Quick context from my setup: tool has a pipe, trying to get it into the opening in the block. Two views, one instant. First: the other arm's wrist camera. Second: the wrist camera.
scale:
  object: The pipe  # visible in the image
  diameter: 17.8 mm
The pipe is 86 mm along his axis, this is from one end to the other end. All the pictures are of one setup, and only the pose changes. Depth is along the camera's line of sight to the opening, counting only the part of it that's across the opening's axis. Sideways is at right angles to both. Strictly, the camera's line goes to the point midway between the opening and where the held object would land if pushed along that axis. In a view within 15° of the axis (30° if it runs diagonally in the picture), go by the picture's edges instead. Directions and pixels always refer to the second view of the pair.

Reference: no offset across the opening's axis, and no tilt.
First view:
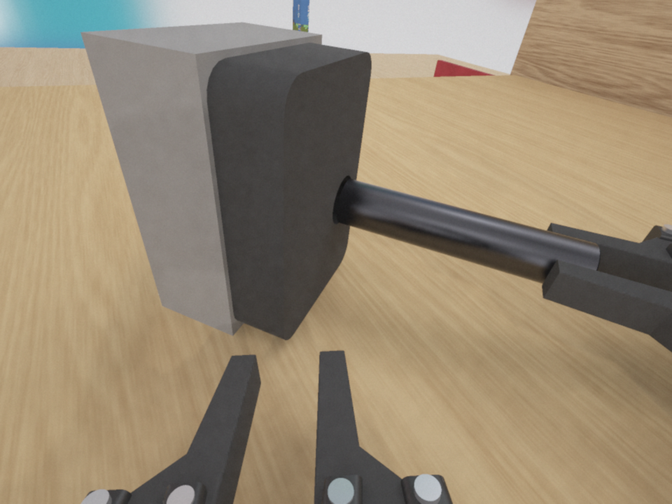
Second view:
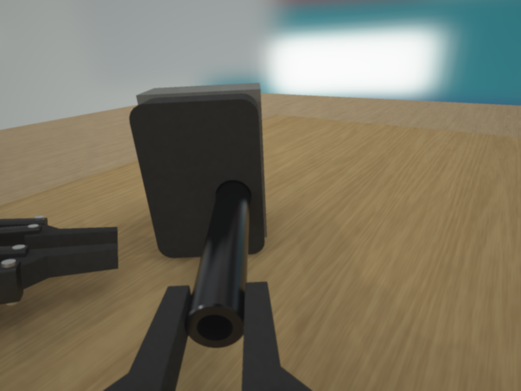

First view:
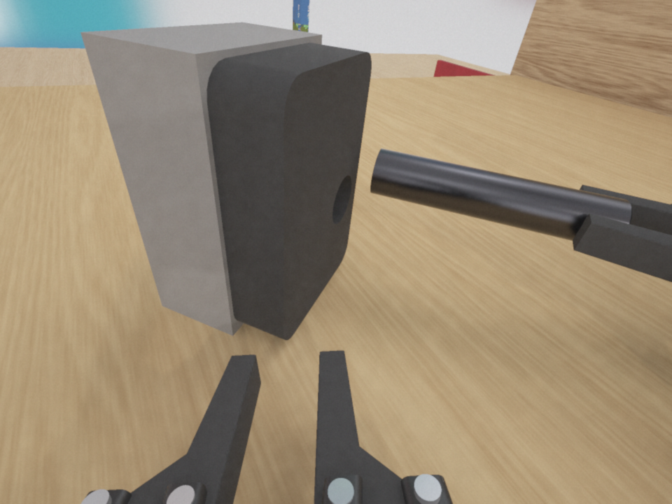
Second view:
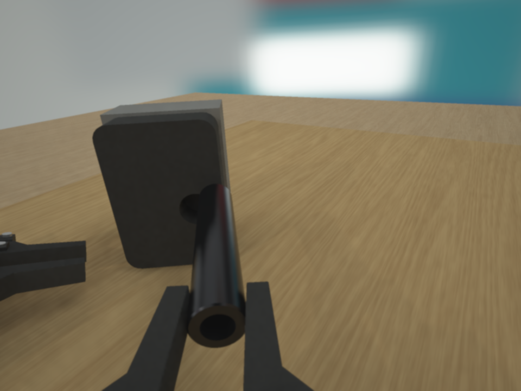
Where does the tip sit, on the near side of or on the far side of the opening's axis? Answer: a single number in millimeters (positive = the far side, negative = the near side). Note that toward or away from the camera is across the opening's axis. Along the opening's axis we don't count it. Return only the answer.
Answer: -13.0
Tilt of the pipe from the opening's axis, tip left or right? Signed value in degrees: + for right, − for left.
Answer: -3.6
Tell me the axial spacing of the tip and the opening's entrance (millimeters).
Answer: 8.7

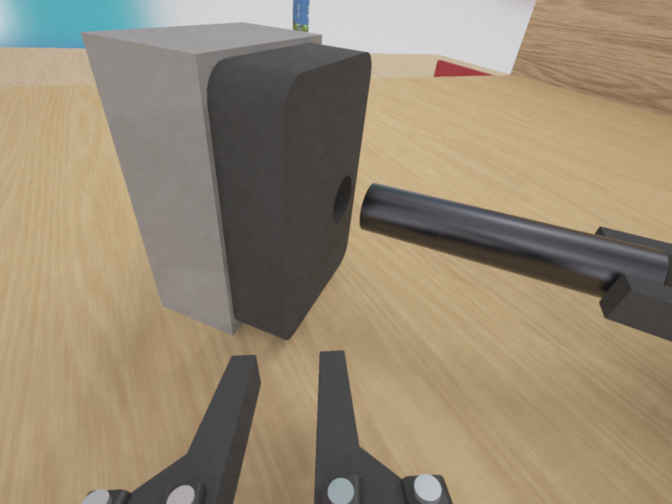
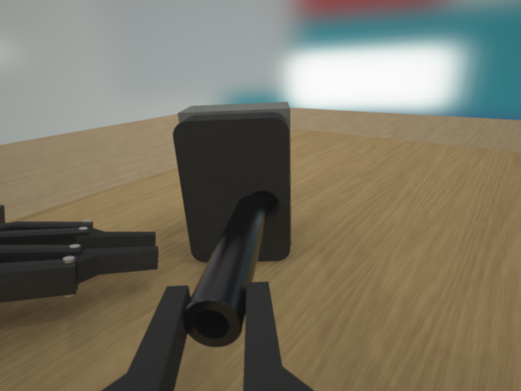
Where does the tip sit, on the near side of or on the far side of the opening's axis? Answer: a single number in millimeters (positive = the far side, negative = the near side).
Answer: -2.9
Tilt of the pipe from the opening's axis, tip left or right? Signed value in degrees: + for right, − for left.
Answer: 4.6
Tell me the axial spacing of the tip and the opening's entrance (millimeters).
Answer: 12.4

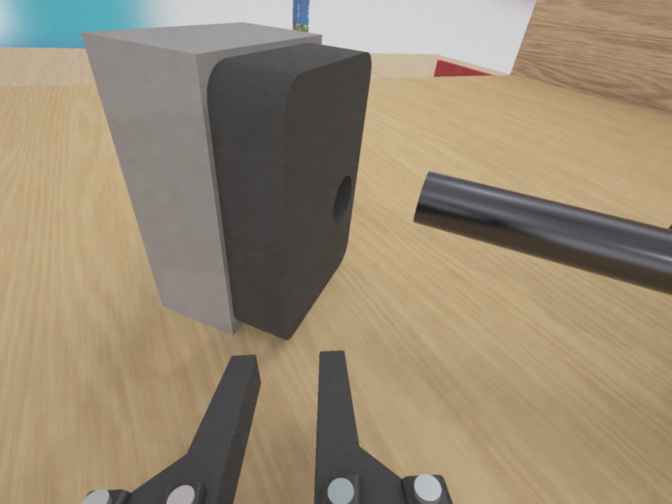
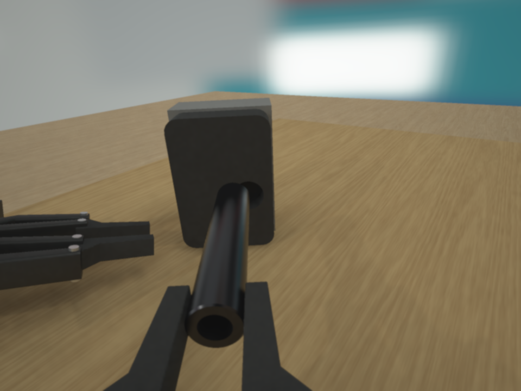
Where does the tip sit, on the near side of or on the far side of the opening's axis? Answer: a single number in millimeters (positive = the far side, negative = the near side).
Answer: -12.2
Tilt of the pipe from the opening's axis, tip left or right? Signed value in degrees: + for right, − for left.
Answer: 0.0
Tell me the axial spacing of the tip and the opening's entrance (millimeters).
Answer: 30.0

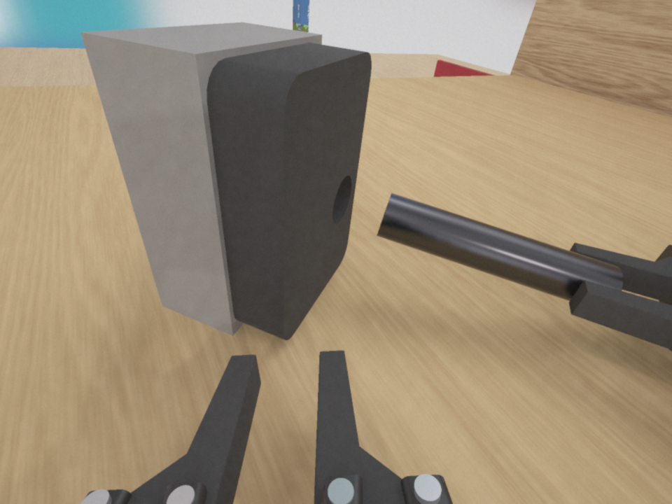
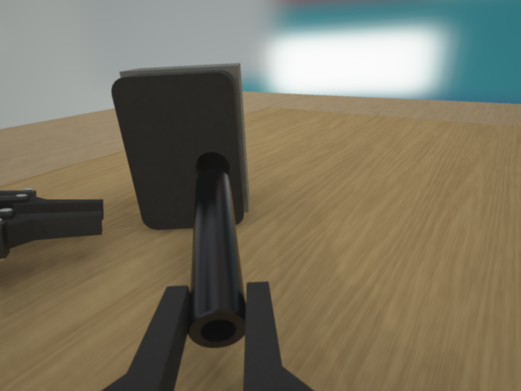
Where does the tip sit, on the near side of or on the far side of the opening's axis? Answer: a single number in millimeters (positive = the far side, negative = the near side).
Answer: 1.3
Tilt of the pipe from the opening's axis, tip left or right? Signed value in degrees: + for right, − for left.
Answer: -9.3
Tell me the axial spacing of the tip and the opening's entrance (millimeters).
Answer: 17.0

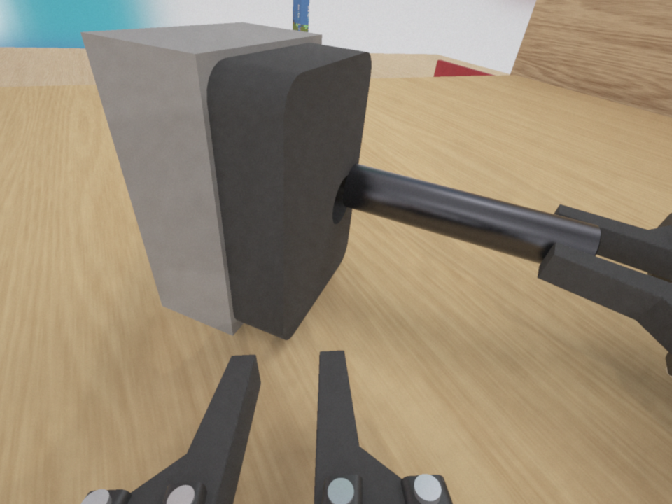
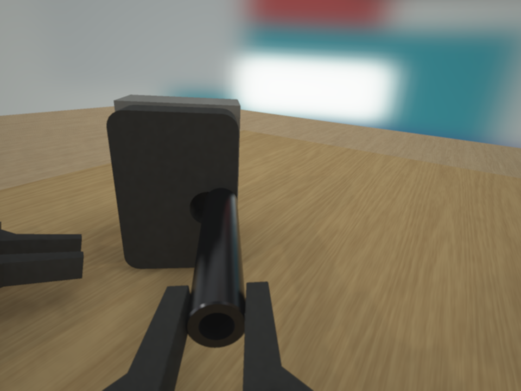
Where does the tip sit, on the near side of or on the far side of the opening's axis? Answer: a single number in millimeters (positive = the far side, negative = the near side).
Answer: -3.9
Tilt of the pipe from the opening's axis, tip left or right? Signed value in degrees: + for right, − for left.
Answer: 0.8
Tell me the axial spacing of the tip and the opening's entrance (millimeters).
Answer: 0.7
